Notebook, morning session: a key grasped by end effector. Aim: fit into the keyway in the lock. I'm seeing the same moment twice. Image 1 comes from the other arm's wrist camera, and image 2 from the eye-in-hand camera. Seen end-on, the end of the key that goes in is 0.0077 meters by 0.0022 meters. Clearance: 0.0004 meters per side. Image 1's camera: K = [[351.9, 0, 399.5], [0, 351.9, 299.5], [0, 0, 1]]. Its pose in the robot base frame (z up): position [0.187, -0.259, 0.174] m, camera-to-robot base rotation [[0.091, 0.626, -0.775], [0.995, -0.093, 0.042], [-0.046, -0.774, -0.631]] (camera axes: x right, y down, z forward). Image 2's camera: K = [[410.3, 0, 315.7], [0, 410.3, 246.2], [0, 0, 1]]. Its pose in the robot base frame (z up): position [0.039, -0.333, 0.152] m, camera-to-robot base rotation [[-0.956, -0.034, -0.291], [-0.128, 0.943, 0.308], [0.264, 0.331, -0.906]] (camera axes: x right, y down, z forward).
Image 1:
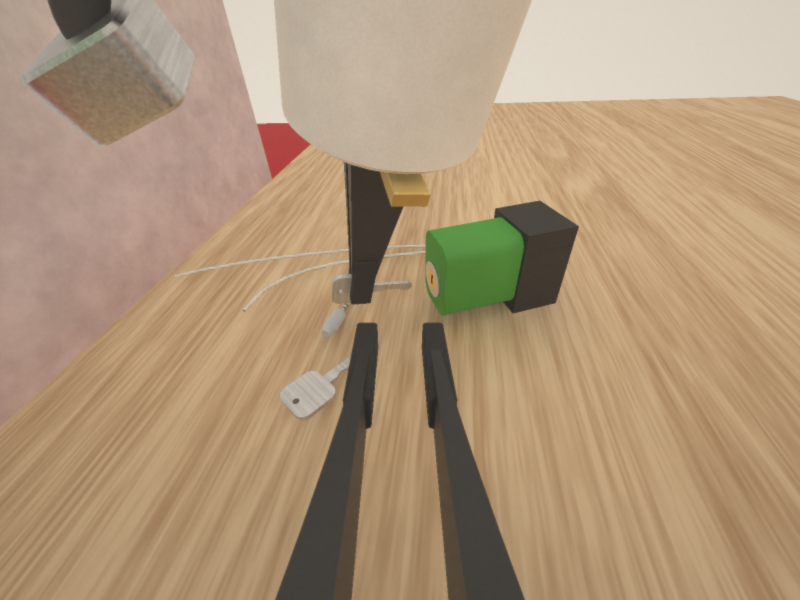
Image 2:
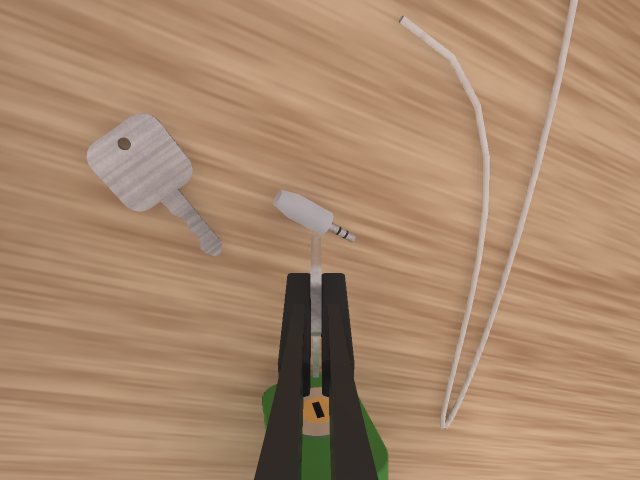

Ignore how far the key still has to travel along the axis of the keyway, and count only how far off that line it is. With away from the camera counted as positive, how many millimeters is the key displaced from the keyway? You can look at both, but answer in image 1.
1.6 mm
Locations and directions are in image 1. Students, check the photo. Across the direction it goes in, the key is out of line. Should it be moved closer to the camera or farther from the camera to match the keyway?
Closer
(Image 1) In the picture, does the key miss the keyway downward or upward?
It misses downward in the picture.
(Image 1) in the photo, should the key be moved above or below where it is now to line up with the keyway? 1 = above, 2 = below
1
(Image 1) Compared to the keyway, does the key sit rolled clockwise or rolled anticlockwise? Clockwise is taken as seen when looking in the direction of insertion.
clockwise
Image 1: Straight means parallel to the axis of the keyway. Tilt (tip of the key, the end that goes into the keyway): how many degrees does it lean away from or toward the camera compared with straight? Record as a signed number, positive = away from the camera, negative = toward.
5°
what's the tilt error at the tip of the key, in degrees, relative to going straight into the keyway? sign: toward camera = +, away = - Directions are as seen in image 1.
-5°
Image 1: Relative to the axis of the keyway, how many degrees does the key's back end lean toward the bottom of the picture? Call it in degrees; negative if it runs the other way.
-8
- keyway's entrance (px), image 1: [432, 279]
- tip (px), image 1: [411, 285]
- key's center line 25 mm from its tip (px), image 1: [376, 287]
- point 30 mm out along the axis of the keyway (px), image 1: [390, 288]
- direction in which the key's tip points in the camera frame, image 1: [0.96, -0.07, 0.28]
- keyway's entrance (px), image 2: [318, 409]
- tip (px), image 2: [316, 375]
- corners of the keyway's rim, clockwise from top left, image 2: [311, 403], [318, 401], [325, 416], [317, 418]
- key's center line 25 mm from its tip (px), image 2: [316, 324]
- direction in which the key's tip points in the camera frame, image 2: [0.00, 0.87, 0.50]
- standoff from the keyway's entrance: 14.9 mm
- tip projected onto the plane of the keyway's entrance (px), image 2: [318, 406]
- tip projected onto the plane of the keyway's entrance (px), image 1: [431, 280]
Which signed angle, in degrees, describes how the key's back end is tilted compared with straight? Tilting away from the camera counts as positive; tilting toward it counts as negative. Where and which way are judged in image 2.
-9°
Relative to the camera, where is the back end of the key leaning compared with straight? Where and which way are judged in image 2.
Toward the camera
